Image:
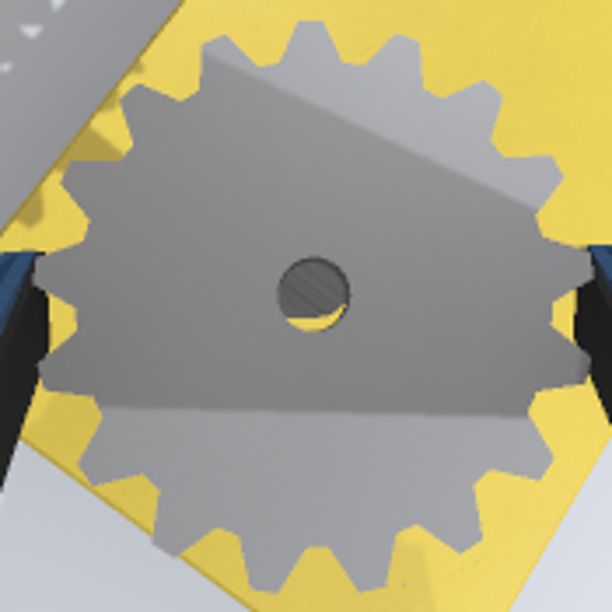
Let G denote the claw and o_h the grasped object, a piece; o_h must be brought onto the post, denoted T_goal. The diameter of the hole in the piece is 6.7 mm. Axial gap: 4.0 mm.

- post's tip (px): (318, 285)
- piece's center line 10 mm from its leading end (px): (314, 294)
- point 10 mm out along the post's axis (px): (336, 282)
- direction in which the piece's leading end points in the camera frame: [-0.01, 0.22, 0.97]
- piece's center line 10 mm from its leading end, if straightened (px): (330, 294)
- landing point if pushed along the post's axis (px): (305, 297)

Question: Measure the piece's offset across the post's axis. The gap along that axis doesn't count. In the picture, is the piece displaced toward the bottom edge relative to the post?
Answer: Yes

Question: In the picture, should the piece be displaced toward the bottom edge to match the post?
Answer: No

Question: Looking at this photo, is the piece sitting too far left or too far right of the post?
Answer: It's sitting too far left.

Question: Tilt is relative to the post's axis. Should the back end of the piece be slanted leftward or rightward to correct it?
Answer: It should be slanted rightward.
